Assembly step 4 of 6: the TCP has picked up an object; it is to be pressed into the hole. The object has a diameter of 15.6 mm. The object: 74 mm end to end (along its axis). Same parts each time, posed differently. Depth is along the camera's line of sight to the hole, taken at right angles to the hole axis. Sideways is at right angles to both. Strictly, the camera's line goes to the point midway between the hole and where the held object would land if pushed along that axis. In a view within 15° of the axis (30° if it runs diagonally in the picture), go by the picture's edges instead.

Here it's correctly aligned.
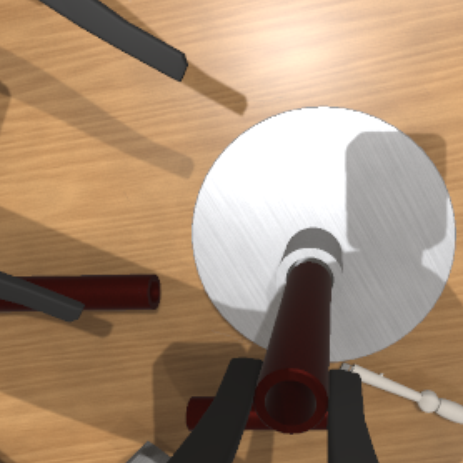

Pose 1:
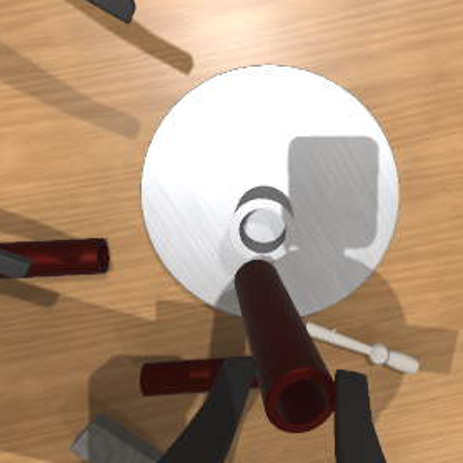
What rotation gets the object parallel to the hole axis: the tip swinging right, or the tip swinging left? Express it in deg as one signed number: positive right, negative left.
+9
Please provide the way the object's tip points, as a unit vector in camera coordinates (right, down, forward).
[-0.25, -0.28, 0.93]

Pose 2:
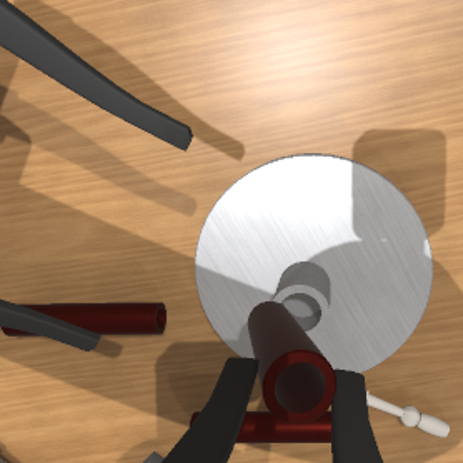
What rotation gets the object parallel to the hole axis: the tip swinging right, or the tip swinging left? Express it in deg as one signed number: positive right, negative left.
+9
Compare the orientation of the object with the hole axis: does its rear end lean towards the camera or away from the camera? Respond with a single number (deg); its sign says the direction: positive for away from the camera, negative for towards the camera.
-16
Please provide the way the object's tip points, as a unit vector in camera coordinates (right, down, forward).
[-0.19, -0.03, 0.98]

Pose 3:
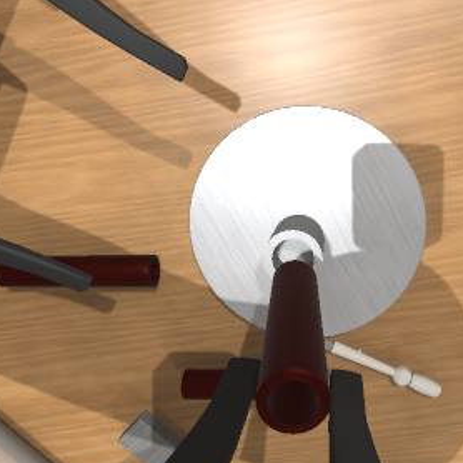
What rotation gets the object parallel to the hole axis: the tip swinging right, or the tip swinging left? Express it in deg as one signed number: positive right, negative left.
+4
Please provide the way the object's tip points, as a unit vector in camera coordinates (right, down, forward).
[-0.05, -0.28, 0.96]

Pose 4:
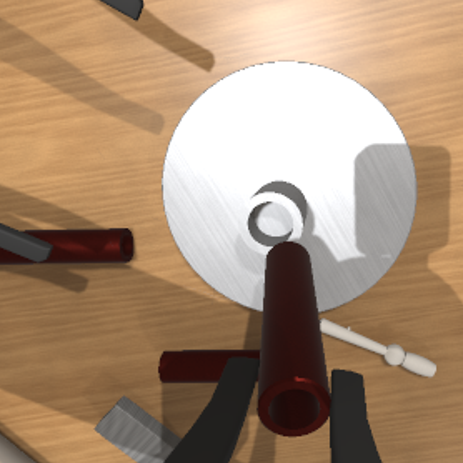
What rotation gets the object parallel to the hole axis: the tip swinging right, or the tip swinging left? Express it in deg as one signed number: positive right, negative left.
+9
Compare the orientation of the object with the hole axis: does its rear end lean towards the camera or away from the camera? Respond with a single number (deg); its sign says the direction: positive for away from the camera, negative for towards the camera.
+4
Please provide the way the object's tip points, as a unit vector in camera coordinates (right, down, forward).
[-0.08, -0.39, 0.92]

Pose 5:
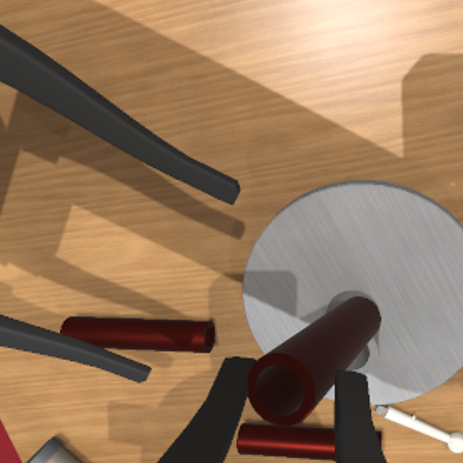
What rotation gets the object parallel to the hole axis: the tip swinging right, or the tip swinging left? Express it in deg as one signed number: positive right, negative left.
-12
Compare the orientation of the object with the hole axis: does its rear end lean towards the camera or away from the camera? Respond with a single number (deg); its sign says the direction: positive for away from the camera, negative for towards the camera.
-15
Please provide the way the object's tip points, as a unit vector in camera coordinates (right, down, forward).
[0.29, -0.07, 0.95]

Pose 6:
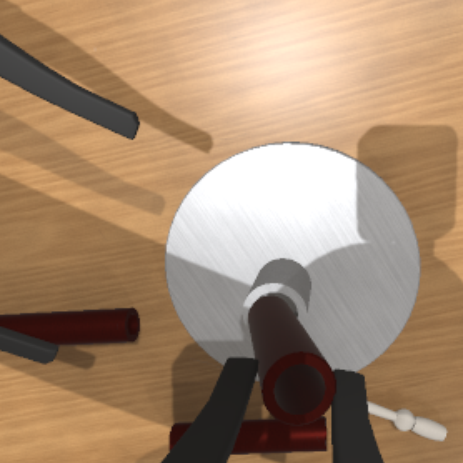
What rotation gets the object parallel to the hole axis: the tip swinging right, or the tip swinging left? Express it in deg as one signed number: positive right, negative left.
+8
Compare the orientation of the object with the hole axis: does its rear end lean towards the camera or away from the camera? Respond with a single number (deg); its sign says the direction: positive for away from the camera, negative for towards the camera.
-15
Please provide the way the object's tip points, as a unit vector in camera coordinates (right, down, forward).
[-0.19, -0.06, 0.98]
